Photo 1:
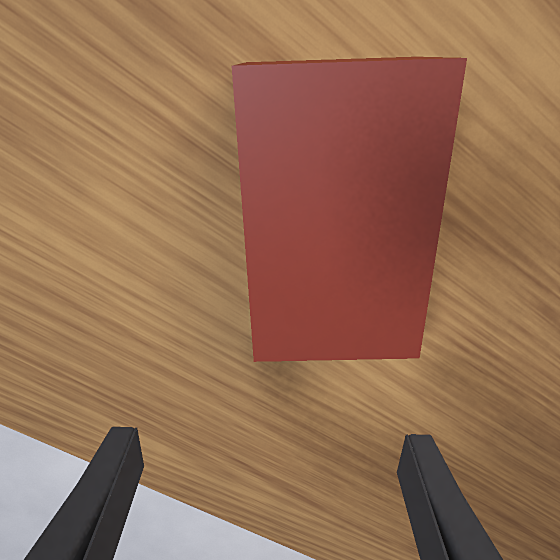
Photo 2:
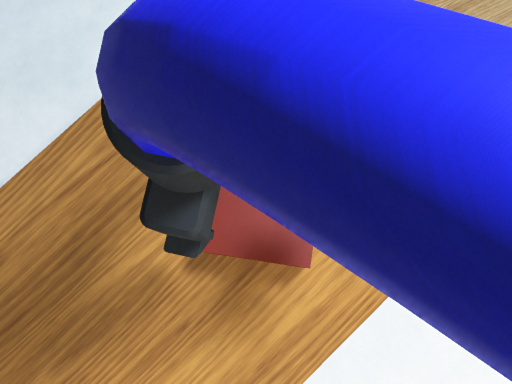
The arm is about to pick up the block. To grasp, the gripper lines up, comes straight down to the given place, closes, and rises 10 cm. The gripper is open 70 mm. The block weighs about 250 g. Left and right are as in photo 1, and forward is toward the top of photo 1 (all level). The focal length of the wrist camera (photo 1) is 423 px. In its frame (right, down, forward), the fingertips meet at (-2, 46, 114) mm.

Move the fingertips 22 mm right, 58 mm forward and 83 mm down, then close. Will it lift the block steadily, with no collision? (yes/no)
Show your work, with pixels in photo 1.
Open fingertips: (241, 159) and (426, 165)
Their height above the table: 9 mm
Way in: clear.
The fingers overlap it by 38 mm from their tips.
Width at the pads: 61 mm
Once gripped, the pads press on it head-on.
Weight: about 250 g
Center of mass: (333, 212), 15 mm horizontally from the middle of where it's gripped
The pads can hold that.
Answer: yes
